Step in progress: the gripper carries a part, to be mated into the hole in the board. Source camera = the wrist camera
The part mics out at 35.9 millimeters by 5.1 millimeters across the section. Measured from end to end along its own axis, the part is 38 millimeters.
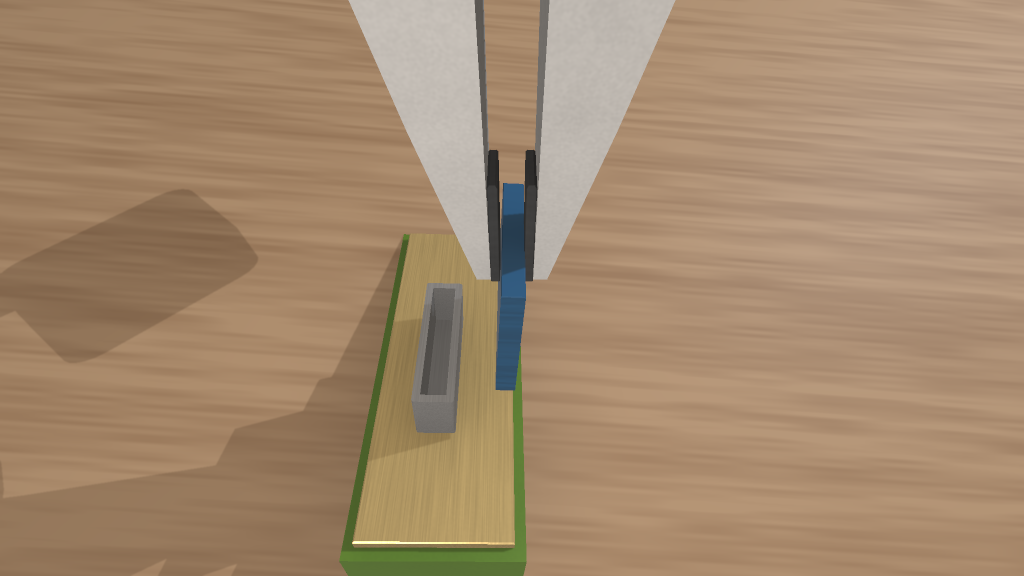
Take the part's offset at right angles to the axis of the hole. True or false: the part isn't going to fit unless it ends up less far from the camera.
False
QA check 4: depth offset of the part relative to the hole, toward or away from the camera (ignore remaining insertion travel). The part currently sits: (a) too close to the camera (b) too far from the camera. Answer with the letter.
a
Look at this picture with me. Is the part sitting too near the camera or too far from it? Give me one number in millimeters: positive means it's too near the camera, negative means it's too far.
+1.2 mm
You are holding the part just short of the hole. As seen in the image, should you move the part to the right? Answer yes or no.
No
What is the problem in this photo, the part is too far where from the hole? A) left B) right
B
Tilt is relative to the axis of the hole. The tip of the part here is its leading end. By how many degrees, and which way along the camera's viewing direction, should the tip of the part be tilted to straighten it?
3° toward the camera
